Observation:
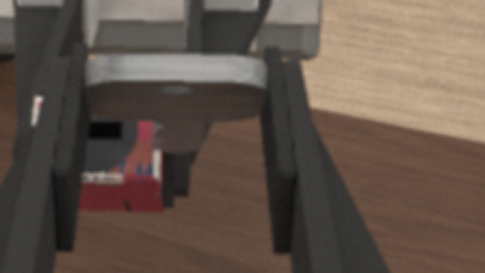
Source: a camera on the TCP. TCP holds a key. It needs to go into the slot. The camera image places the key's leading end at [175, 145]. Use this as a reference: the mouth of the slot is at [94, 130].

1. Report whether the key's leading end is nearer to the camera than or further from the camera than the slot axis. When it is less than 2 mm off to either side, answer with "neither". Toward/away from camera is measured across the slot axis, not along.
nearer
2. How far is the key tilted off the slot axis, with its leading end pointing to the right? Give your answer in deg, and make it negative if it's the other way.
-1.2
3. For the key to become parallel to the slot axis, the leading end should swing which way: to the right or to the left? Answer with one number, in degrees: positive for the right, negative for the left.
1.2
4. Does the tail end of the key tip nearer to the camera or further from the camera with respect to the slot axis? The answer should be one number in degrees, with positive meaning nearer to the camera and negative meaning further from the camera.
3.6
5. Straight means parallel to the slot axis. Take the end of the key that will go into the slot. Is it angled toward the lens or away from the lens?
Away from the lens
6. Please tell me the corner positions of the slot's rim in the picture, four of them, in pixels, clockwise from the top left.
[66, 120], [123, 121], [122, 140], [65, 138]
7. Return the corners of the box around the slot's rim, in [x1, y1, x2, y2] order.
[65, 120, 123, 140]
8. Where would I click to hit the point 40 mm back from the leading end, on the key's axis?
[176, 84]
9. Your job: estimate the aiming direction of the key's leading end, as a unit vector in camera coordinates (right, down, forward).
[-0.03, 0.31, 0.95]
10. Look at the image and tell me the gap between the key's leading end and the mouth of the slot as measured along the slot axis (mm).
0.3 mm
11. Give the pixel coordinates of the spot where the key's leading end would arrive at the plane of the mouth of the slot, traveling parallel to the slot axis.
[175, 146]
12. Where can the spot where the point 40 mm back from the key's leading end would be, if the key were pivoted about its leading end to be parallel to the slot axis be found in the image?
[164, 67]
